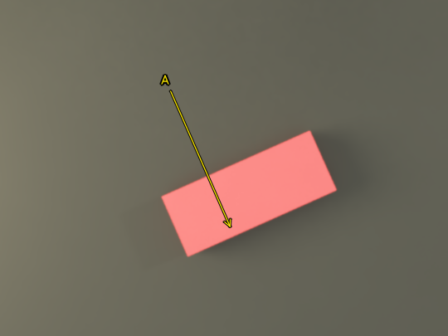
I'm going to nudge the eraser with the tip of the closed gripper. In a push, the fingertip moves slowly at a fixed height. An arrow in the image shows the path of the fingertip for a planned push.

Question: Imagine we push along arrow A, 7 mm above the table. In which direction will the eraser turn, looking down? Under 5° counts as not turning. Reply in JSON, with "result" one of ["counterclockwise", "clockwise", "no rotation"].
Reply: {"result": "counterclockwise"}

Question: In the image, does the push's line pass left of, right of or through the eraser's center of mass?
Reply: Left of it

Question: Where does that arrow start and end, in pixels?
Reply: From (170, 90) to (229, 226)
